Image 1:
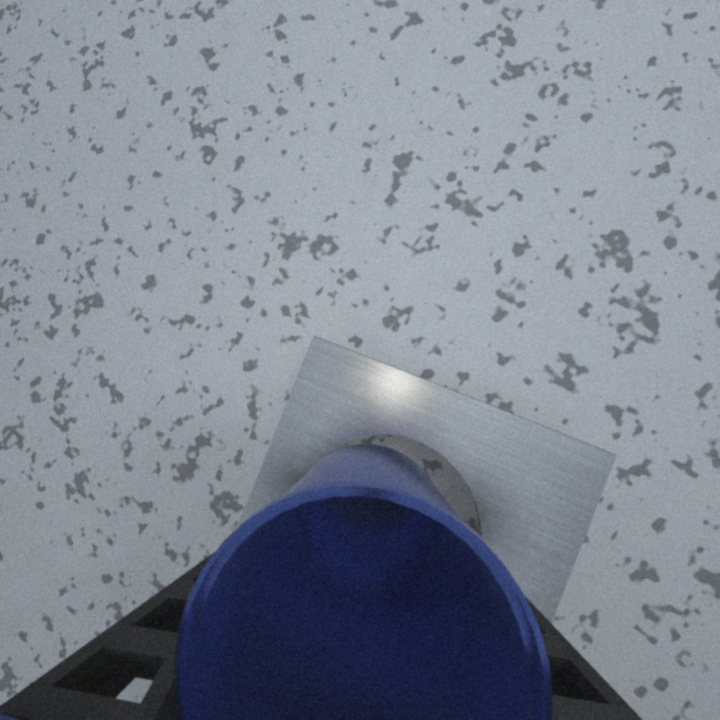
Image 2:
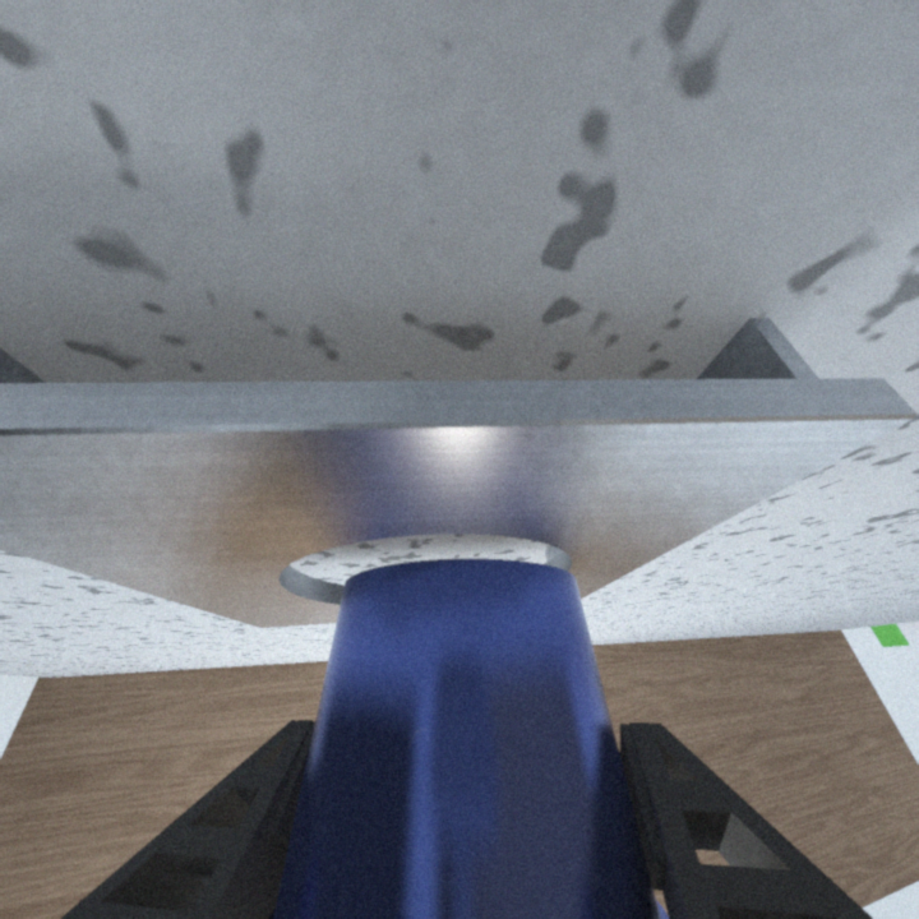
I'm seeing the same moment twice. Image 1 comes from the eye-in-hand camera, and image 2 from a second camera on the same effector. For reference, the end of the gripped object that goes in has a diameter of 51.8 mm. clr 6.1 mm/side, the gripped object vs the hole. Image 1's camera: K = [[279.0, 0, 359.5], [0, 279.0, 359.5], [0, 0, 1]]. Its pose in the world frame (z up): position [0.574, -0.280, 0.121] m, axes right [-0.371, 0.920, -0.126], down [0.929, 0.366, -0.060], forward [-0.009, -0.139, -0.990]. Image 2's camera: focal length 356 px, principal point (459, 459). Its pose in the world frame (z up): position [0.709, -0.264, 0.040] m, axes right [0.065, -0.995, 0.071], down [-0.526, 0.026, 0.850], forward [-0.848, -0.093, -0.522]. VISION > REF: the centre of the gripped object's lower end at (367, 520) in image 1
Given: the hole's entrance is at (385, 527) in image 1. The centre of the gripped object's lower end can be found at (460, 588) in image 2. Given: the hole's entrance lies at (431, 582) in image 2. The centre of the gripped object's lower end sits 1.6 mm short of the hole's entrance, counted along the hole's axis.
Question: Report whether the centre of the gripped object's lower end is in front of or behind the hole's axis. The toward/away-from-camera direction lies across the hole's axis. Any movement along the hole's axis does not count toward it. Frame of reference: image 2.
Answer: Behind
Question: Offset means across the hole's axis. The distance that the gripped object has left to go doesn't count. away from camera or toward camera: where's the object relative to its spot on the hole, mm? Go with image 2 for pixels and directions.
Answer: away from camera, 0.8 mm
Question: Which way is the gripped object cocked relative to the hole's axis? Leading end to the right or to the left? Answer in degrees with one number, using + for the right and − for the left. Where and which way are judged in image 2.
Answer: 3
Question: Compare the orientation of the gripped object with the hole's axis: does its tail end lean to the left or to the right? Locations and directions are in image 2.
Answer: Left
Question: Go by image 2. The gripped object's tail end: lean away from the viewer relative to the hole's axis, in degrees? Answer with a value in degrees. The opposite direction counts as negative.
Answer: 1
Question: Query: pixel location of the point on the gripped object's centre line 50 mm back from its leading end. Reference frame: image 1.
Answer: (354, 674)
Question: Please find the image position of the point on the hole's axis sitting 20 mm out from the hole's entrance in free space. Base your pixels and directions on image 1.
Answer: (382, 566)
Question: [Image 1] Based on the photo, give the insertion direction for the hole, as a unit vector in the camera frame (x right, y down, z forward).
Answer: [0.13, 0.06, 0.99]
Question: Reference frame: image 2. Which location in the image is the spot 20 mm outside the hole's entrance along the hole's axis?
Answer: (434, 684)
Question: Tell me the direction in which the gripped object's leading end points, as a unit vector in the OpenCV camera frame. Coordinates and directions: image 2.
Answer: [-0.02, -0.86, 0.51]
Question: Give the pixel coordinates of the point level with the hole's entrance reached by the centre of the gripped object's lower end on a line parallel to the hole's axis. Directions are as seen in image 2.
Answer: (460, 581)
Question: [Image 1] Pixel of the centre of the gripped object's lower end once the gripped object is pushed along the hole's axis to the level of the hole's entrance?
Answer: (368, 517)
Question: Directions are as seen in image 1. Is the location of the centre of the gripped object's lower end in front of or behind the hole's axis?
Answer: In front
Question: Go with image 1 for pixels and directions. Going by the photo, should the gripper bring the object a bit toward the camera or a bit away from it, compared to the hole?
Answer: A bit away from the camera, 2.2 mm.
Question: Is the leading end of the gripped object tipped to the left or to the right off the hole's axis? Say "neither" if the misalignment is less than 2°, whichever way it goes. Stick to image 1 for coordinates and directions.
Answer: Left
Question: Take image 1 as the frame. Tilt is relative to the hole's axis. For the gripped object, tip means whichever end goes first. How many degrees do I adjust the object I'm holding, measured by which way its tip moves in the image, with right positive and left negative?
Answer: 3°
